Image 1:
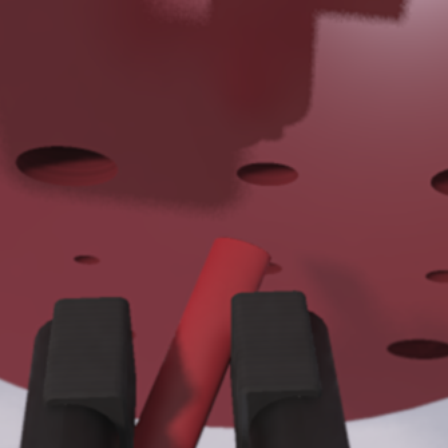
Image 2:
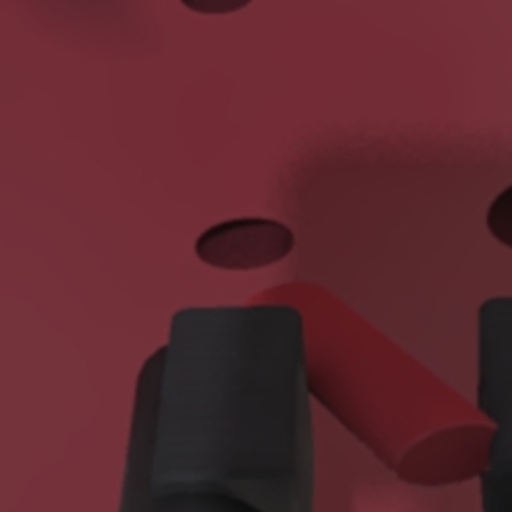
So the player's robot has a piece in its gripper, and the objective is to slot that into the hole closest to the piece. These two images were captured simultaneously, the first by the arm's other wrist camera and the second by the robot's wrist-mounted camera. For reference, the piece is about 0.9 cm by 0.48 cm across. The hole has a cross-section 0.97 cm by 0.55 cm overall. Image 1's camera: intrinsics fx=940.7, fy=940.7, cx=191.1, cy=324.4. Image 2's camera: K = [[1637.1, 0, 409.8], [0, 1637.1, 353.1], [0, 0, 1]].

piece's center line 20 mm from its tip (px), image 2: (370, 382)
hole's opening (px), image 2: (244, 244)
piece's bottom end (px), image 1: (243, 248)
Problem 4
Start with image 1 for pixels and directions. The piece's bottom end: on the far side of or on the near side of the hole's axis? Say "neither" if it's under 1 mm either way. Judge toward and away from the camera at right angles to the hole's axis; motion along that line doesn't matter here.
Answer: neither
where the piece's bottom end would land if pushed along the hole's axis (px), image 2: (275, 239)
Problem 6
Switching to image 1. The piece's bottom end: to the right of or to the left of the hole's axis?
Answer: left
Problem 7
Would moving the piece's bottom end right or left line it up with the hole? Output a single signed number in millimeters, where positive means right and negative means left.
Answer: 3.0
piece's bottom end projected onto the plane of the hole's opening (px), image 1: (248, 174)
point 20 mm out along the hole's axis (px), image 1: (261, 278)
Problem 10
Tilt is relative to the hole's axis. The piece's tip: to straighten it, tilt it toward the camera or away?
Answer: Away, by 8°.
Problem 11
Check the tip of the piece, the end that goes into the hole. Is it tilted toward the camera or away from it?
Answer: Toward the camera
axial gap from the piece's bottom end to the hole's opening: 14.6 mm
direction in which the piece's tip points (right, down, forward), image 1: [0.36, -0.85, 0.38]
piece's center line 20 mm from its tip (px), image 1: (195, 365)
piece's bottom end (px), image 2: (285, 308)
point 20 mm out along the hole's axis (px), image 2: (255, 341)
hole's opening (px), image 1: (267, 174)
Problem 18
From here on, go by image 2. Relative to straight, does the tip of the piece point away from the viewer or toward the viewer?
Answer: away
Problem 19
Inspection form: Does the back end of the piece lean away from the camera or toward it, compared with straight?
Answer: The back end leans 7° toward the camera.
